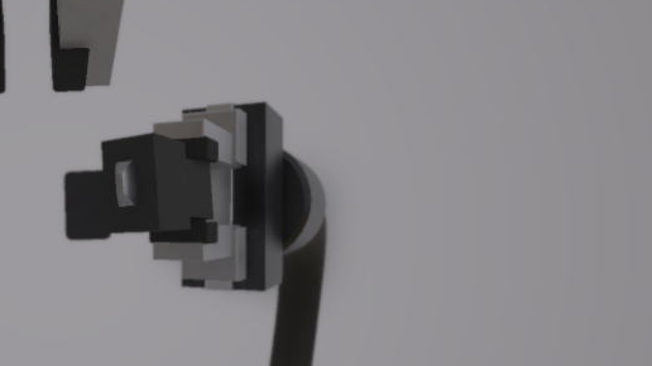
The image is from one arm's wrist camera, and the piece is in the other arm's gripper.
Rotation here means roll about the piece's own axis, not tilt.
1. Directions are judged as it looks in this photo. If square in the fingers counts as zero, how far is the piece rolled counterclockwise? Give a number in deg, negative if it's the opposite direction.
4.3

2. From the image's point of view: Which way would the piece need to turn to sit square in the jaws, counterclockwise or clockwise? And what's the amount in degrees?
4.3° clockwise

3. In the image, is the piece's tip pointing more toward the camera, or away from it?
Toward

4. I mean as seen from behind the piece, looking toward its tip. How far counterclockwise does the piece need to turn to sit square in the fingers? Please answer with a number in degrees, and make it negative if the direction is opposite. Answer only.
4.3

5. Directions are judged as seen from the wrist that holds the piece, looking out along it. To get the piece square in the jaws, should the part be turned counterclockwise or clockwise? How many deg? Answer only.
4.3° counterclockwise
